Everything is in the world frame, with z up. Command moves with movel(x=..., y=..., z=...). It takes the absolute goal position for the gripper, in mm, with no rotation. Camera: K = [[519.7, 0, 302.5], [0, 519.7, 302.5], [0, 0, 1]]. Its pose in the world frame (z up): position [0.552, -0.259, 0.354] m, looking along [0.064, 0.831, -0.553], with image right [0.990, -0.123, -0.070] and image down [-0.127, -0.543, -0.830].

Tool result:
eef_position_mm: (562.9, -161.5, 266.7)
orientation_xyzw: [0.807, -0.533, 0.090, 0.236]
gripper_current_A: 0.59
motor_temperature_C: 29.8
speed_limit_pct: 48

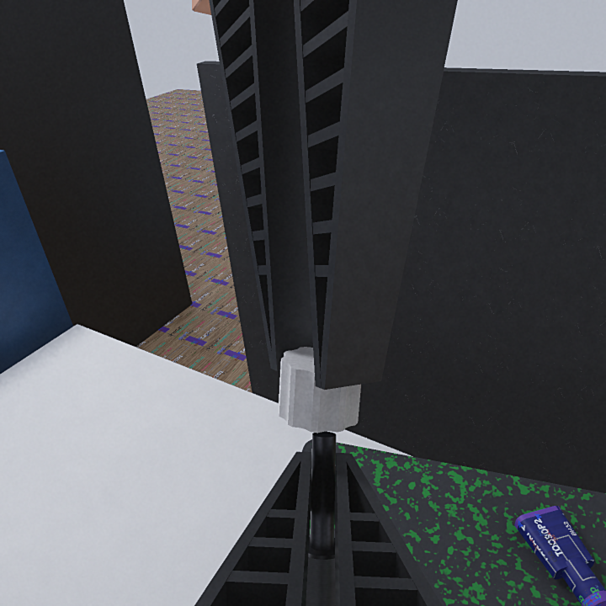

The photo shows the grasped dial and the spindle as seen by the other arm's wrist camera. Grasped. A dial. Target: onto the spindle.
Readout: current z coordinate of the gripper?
266.7 mm
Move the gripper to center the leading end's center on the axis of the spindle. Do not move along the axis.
movel(x=564.6, y=-160.5, z=265.7)
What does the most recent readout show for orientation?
[0.807, -0.533, 0.090, 0.236]
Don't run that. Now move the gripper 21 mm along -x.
movel(x=541.9, y=-161.5, z=266.7)
